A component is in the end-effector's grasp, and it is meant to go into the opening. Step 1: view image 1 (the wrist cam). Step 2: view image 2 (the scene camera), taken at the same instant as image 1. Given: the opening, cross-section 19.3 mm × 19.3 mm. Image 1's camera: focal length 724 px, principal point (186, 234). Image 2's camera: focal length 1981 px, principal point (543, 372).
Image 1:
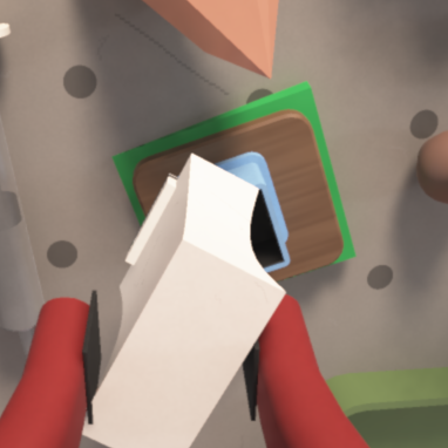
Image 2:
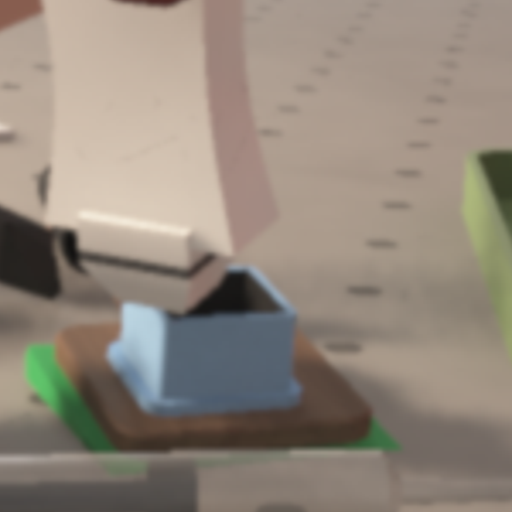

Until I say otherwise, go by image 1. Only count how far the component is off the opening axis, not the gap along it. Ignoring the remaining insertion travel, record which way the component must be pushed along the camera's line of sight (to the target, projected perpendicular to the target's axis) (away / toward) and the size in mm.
Away, 8.5 mm
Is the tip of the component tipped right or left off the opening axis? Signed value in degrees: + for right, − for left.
+3
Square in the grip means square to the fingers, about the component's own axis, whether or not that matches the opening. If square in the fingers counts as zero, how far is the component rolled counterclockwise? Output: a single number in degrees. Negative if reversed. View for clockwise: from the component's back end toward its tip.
-28
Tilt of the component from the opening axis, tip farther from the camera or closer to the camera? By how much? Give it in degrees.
Farther, 9°
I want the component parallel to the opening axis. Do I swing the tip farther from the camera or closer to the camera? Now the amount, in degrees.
Closer, 9°
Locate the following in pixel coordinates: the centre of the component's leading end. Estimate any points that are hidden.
(188, 221)
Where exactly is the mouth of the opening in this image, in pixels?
(232, 239)
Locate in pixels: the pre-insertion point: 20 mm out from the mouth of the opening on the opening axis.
(243, 282)
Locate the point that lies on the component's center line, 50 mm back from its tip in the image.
(181, 313)
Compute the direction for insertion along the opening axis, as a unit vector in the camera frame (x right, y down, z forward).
[-0.06, -0.44, 0.90]
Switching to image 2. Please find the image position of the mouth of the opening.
(210, 292)
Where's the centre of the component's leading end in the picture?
(169, 292)
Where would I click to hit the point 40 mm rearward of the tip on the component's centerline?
(148, 50)
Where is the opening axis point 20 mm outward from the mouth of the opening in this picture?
(219, 176)
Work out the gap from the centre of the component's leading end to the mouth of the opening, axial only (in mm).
3.5 mm
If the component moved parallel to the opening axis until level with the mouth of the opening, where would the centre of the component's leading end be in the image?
(167, 313)
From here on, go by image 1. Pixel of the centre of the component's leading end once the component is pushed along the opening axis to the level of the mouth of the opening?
(187, 214)
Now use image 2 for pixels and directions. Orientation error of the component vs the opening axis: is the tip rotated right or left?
Right
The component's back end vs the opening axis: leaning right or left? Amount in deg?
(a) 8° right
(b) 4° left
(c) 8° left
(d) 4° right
c
